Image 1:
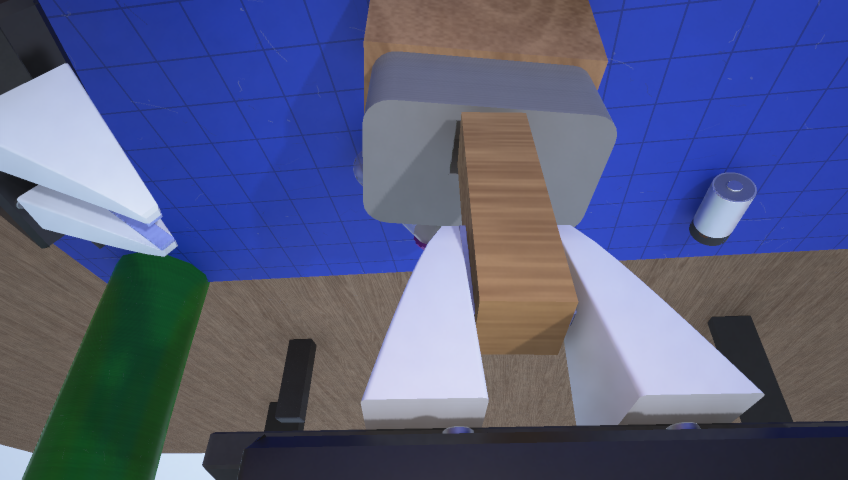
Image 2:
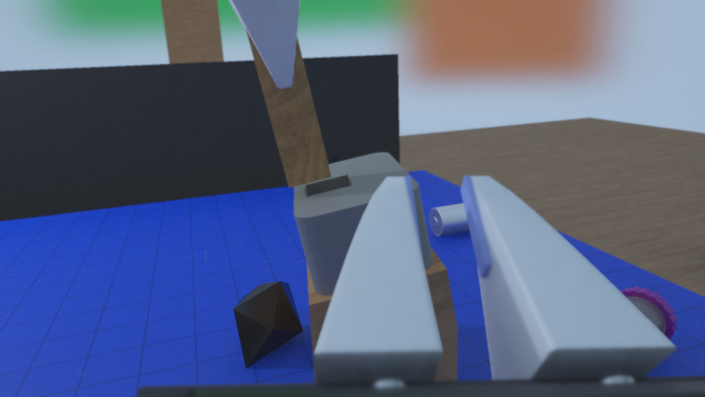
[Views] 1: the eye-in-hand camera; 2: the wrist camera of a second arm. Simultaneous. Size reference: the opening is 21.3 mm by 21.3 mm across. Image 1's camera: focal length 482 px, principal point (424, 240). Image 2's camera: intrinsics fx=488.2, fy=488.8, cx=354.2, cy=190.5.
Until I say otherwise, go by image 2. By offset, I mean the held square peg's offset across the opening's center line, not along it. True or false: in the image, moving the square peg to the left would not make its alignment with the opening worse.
False
